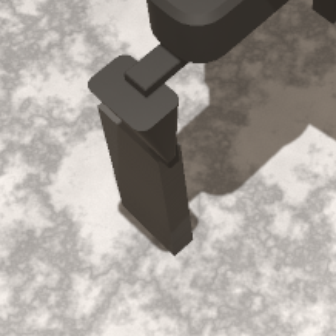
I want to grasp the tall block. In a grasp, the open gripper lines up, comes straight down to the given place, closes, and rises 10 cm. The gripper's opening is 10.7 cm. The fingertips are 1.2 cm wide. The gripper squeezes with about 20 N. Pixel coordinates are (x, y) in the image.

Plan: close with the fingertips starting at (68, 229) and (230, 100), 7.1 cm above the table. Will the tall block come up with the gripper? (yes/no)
yes
